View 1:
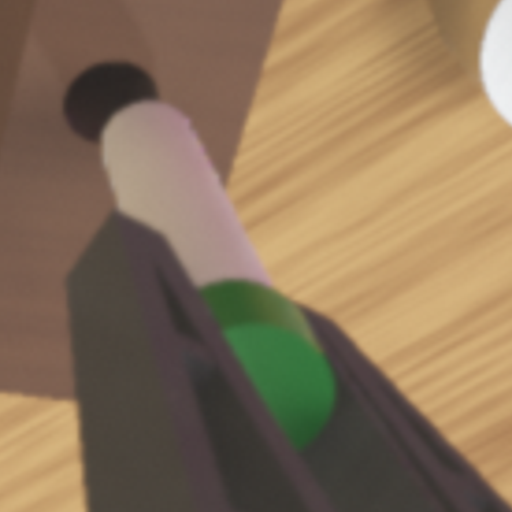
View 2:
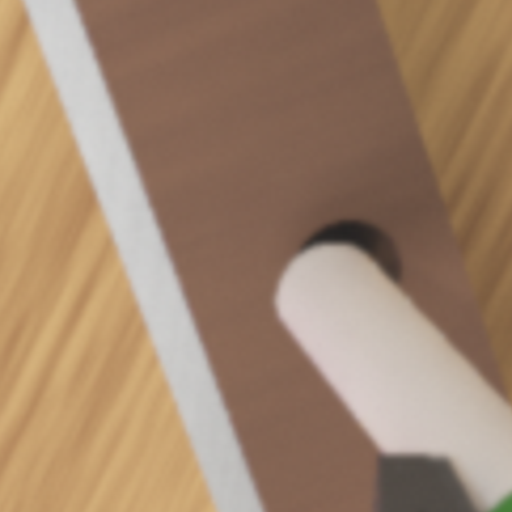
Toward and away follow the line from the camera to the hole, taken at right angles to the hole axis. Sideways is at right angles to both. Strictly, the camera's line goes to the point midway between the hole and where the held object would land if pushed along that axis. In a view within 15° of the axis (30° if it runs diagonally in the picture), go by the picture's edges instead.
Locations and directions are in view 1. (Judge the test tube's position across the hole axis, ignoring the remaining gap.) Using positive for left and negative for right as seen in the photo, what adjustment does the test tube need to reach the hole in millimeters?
+1.9 mm
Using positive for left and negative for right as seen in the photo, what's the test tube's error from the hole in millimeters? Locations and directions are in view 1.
-1.9 mm
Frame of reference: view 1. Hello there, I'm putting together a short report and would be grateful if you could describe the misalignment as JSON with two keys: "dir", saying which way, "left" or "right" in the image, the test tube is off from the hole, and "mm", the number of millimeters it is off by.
{"dir": "right", "mm": 1.9}
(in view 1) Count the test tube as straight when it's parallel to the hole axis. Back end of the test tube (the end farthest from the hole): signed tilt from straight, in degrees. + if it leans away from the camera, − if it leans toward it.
-10°
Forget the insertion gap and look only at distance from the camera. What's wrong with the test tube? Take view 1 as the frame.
Too far from the camera.
